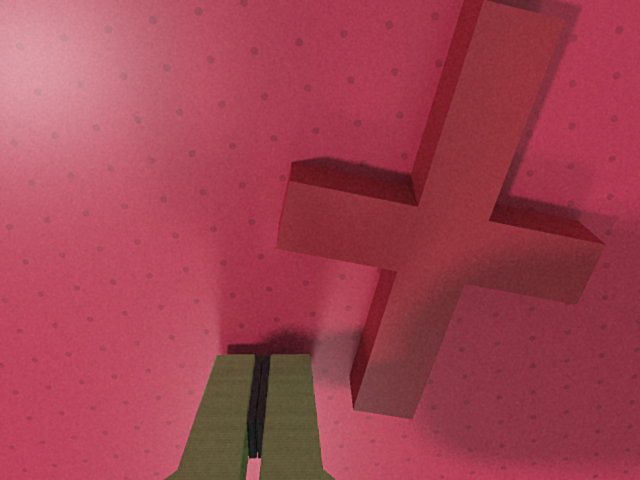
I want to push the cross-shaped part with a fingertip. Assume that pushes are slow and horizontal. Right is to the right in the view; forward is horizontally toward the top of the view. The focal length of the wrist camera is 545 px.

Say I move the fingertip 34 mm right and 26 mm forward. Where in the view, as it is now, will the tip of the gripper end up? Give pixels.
(417, 270)

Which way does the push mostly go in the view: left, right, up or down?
right

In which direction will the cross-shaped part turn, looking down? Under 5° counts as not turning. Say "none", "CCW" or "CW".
CCW
